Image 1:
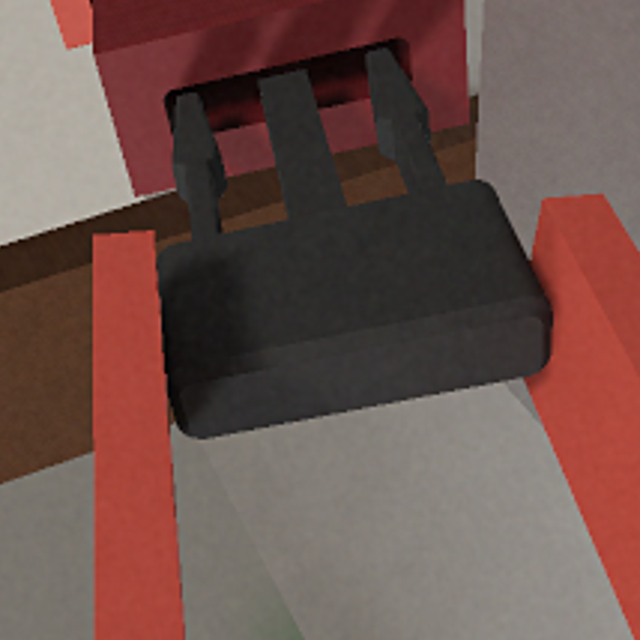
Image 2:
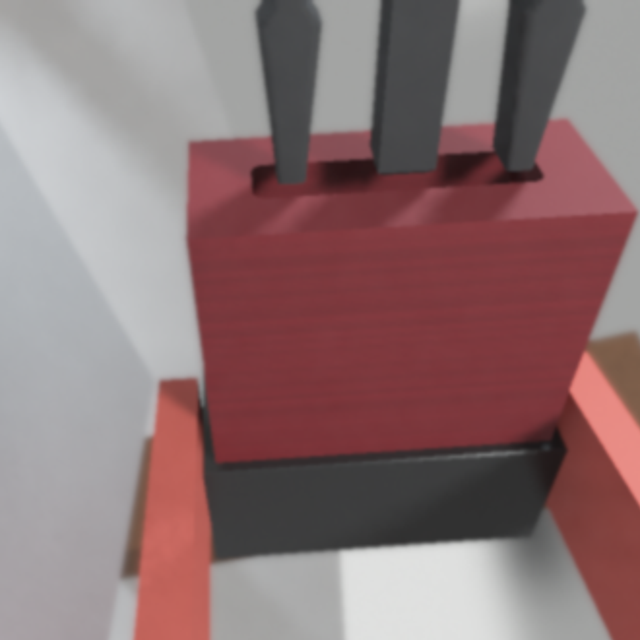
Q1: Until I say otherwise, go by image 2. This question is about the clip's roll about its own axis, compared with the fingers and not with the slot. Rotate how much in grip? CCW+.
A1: -9°

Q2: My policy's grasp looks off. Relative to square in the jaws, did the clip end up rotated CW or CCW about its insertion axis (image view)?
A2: CCW
